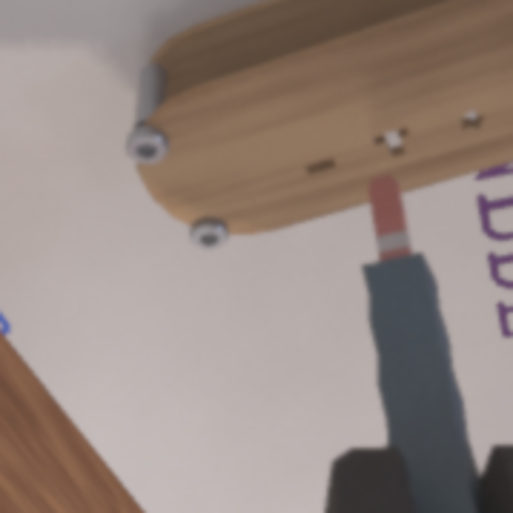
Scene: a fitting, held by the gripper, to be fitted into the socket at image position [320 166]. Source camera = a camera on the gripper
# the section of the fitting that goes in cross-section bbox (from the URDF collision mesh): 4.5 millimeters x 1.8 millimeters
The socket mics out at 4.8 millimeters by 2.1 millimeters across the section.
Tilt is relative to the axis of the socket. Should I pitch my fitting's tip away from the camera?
Yes.
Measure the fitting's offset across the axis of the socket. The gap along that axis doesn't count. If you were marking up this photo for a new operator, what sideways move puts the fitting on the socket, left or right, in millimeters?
Left, 9.0 mm
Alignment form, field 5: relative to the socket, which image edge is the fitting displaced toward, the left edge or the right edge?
Right edge
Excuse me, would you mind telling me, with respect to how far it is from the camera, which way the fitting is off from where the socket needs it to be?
Too near the camera
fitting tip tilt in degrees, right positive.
2.8
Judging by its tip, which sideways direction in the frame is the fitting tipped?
Right
